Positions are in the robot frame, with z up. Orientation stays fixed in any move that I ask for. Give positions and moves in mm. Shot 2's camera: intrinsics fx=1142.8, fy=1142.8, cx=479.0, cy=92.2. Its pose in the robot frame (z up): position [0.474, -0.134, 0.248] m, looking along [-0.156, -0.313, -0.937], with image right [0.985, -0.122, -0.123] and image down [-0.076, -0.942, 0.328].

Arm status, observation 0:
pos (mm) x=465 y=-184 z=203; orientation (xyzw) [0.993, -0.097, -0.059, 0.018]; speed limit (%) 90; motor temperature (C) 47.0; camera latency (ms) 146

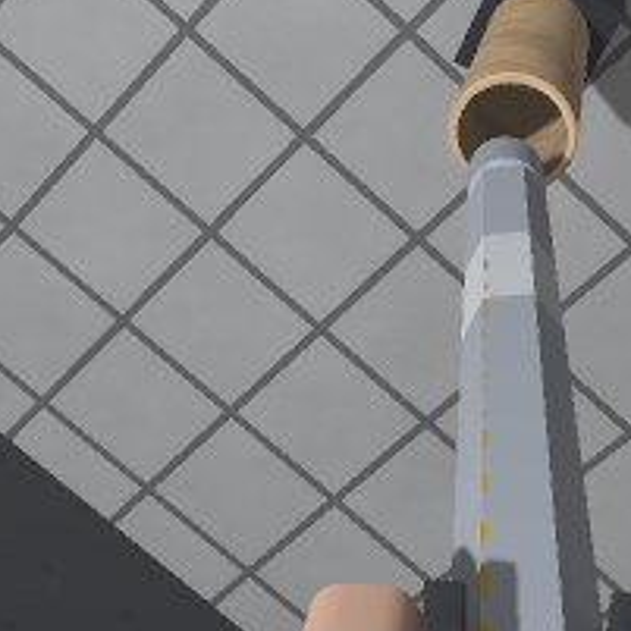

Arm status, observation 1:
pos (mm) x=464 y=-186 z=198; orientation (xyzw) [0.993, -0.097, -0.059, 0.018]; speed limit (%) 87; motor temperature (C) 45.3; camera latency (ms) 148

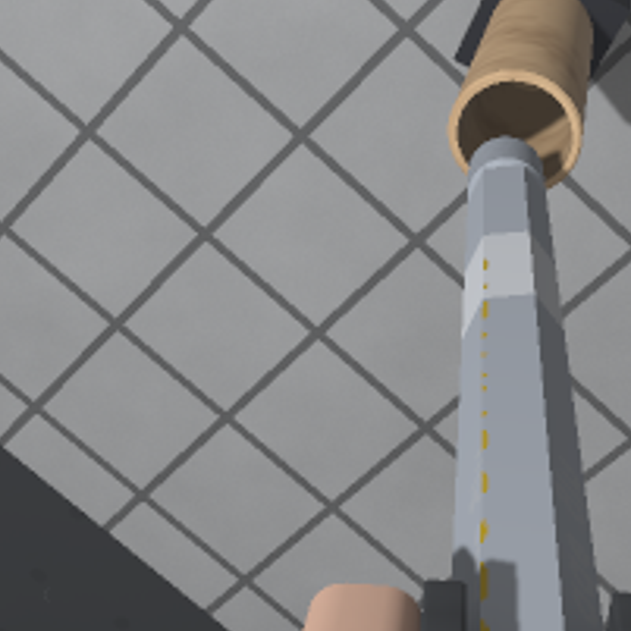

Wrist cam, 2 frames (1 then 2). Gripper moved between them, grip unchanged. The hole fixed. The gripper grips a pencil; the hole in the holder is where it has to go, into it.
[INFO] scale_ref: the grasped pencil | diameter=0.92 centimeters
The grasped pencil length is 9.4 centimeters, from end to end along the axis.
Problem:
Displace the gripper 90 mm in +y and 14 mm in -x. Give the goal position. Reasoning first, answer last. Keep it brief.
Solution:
Now at x=464 y=-186 z=198
Move by x=-14 y=90 z=0
x: 464 - 14 = 450
y: -186 + 90 = -96
z: 198 + 0 = 198
=> x=450 y=-96 z=198
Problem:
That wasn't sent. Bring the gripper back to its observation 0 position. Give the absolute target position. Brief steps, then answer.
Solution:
Now at x=464 y=-186 z=198
Move by x=1 y=2 z=5
x: 464 + 1 = 465
y: -186 + 2 = -184
z: 198 + 5 = 203
=> x=465 y=-184 z=203
